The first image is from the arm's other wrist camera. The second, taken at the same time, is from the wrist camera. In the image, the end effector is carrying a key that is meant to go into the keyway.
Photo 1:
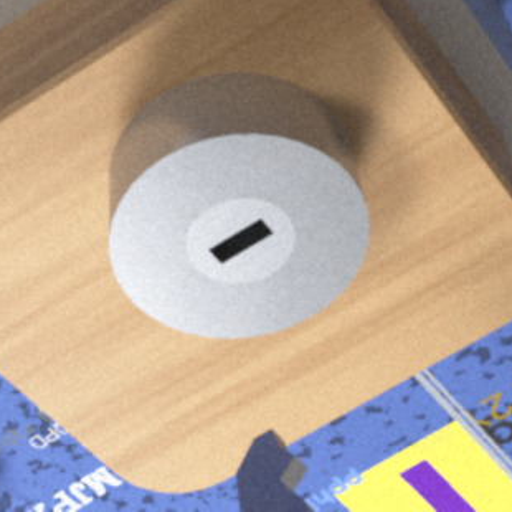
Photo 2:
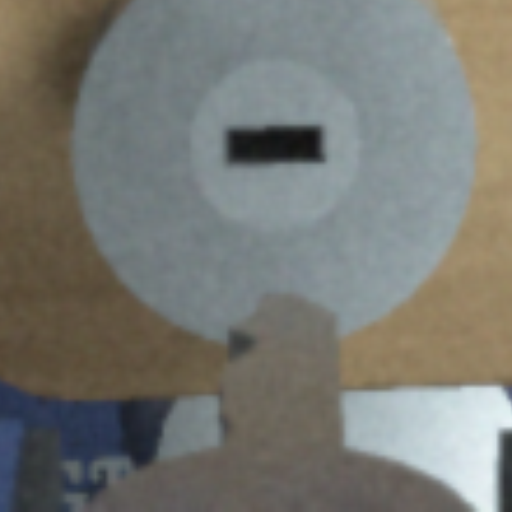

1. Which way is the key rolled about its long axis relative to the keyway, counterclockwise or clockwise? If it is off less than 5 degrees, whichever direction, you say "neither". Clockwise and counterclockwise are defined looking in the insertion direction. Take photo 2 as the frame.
neither
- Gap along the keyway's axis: 31.3 mm
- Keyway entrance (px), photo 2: (274, 145)
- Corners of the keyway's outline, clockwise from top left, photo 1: (207, 249), (260, 218), (274, 232), (221, 264)
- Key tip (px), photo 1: (269, 439)
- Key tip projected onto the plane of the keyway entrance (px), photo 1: (242, 237)
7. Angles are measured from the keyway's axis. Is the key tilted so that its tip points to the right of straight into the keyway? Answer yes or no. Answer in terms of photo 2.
yes
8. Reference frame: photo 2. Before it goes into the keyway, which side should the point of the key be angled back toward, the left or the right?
It should be angled back toward the left.
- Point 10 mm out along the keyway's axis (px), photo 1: (248, 298)
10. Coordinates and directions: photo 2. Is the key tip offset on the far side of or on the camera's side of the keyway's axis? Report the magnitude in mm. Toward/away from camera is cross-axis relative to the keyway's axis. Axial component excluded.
Far side, 0.3 mm
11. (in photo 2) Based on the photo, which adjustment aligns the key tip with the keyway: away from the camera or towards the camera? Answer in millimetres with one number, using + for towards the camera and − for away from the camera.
0.3
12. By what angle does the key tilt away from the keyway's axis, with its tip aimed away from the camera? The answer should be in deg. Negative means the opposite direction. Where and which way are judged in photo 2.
-1
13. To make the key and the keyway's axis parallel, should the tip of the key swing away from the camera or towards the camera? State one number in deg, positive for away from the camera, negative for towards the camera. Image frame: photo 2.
1
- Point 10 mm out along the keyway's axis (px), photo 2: (278, 189)
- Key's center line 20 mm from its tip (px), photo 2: (279, 471)
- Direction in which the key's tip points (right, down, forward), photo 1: [-0.14, -0.48, 0.87]
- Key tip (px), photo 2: (279, 312)
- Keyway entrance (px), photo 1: (241, 241)
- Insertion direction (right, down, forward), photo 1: [-0.13, -0.51, 0.85]
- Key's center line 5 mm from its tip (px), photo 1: (274, 478)
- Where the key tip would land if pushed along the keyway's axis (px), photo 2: (268, 150)
